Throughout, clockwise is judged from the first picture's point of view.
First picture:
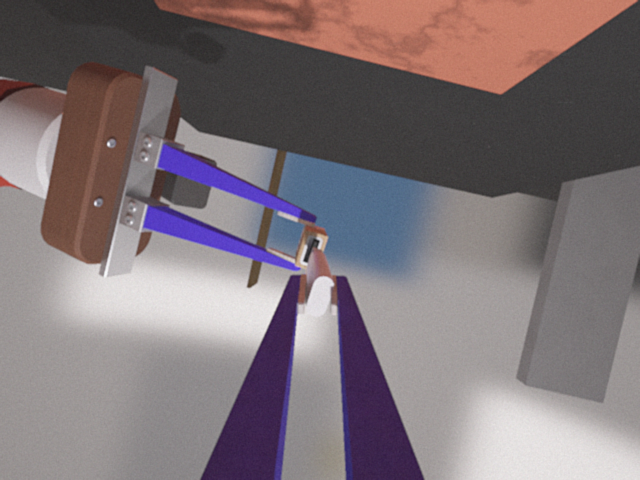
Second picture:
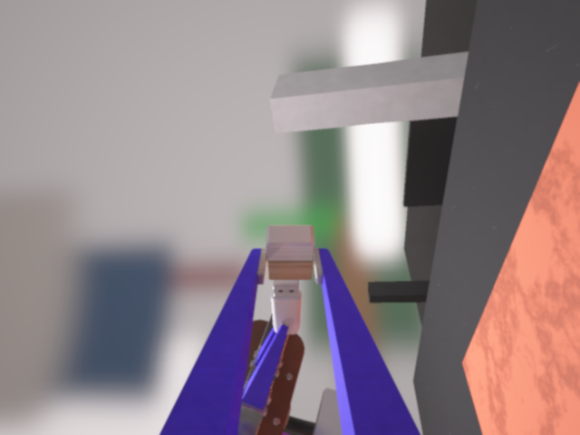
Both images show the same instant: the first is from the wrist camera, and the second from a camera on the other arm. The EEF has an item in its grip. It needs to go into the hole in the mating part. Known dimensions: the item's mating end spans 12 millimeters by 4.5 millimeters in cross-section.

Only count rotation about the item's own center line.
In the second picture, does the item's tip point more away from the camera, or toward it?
Toward

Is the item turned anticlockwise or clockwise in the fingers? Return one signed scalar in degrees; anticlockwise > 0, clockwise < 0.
-16

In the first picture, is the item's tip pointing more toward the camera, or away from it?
Away
